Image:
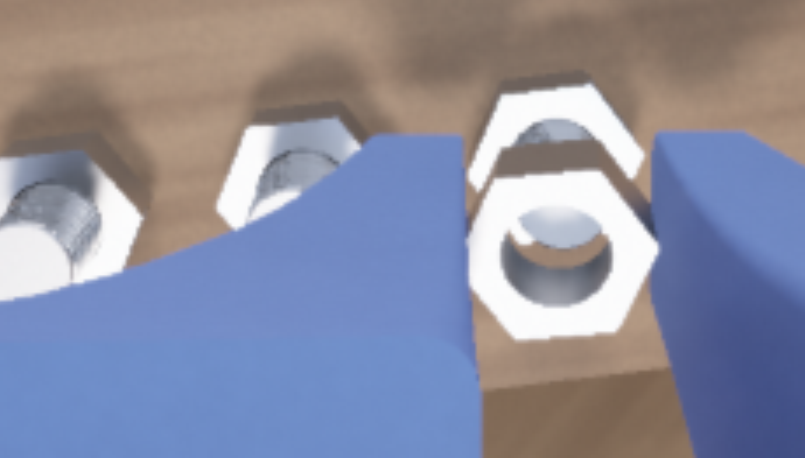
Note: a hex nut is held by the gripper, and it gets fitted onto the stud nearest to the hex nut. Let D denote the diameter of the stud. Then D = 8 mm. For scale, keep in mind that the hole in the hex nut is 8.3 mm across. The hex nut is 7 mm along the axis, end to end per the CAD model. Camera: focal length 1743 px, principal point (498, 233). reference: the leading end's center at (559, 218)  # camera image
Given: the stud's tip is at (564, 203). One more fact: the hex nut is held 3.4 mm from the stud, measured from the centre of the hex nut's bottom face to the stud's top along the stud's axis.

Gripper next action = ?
Swing the hex nut's back end 6 degrees to the right and 6 degrees nearer to the camera, pivoting on its leading end. Shift the hex nut 1 mm to the right. Then guide it straight on.
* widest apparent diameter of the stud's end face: 99 px
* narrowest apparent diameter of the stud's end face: 94 px
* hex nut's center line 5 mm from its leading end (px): (557, 246)
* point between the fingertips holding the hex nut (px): (557, 216)
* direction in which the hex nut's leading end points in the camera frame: [0.06, -0.41, 0.91]
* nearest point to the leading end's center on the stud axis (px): (566, 216)
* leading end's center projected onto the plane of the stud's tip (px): (556, 205)
